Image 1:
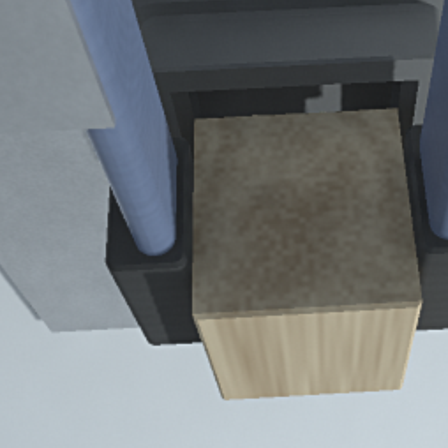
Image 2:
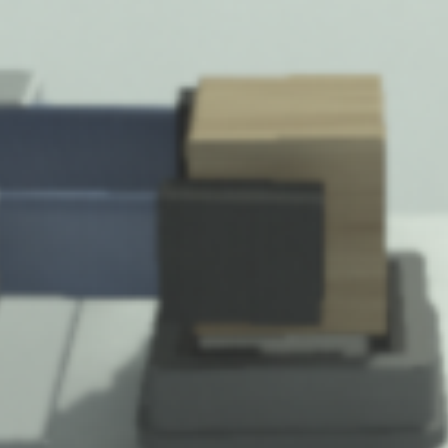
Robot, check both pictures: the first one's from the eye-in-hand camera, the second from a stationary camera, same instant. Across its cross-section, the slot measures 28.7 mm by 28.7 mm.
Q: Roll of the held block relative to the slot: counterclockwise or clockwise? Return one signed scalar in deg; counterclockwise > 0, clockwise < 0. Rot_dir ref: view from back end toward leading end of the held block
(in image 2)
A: 0
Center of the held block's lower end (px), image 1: (299, 174)
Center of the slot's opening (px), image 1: (299, 166)
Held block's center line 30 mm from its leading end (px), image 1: (310, 356)
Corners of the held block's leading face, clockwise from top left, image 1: (199, 118), (392, 108), (380, 220), (223, 228)
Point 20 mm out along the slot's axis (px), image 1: (306, 281)
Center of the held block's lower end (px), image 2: (293, 296)
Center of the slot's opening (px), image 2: (293, 305)
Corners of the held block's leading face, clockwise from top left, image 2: (210, 261), (379, 259), (383, 334), (200, 337)
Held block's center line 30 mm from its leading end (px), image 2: (288, 107)
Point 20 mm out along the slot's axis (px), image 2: (290, 182)
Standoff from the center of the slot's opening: 1.5 mm
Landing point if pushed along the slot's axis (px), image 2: (293, 305)
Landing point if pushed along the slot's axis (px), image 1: (299, 166)
